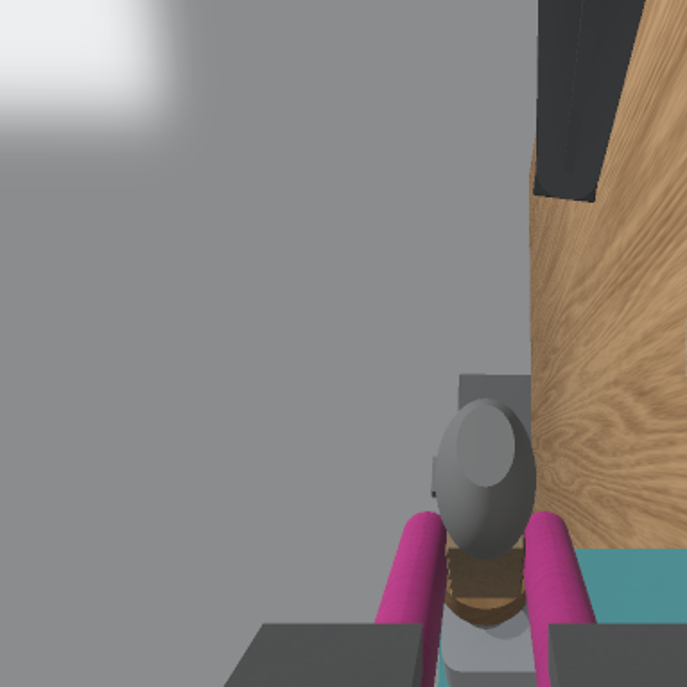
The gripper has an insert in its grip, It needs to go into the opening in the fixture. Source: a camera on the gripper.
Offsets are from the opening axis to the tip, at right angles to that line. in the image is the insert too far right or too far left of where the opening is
too far left
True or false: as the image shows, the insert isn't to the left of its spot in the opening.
False
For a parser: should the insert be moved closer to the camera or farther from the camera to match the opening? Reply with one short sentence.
It should be moved farther from the camera.
